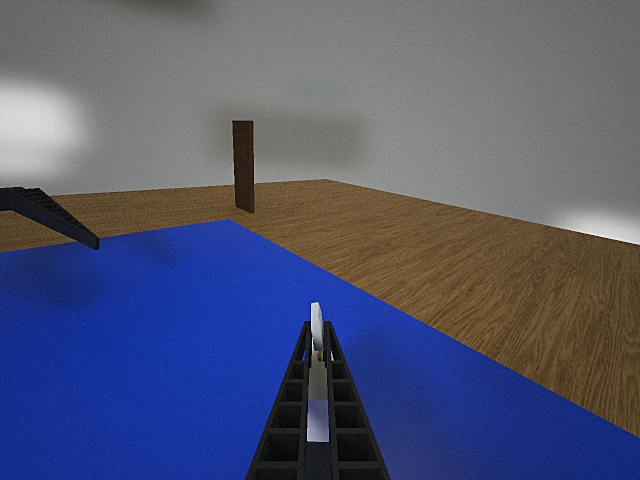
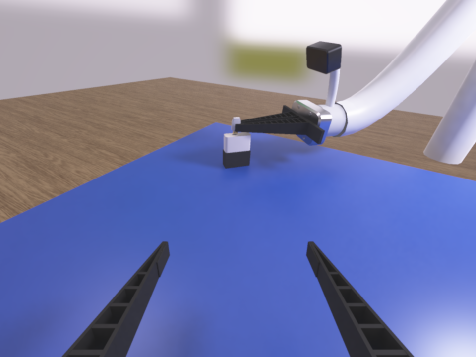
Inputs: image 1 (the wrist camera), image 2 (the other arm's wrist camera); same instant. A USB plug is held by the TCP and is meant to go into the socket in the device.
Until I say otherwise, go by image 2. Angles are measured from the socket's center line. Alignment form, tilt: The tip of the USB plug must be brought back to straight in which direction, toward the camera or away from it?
The tip must be brought back 9° toward the camera.
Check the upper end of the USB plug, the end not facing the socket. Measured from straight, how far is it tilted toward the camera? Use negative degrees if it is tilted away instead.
9°
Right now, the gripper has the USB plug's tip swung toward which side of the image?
Left
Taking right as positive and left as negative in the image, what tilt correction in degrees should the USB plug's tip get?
3°
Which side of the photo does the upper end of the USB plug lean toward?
The right.
